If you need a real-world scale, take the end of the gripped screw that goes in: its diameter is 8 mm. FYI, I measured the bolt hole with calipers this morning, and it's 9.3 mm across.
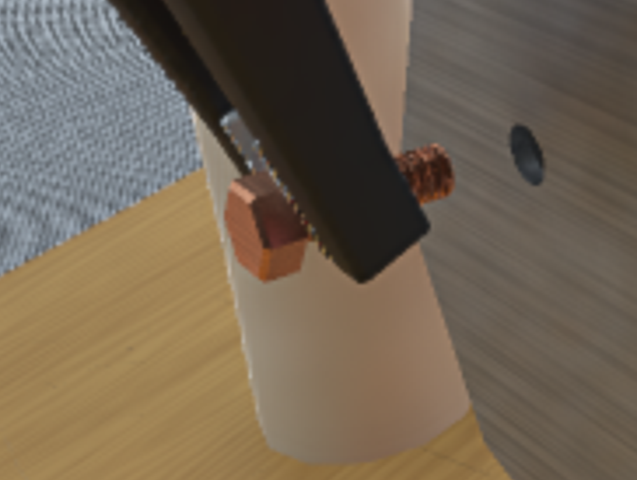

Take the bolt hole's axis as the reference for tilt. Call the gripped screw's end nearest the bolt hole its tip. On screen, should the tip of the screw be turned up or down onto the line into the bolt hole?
up
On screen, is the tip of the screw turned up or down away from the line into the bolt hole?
down
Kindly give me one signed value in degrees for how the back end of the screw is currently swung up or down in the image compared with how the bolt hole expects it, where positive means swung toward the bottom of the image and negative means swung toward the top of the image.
-3°
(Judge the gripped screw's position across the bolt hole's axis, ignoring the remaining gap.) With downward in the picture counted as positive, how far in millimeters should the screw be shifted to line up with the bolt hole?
+2 mm
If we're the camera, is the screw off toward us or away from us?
away from us
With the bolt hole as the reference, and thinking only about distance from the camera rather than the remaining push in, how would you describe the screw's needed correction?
Closer to the camera
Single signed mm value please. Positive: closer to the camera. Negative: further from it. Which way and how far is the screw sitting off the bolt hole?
-6
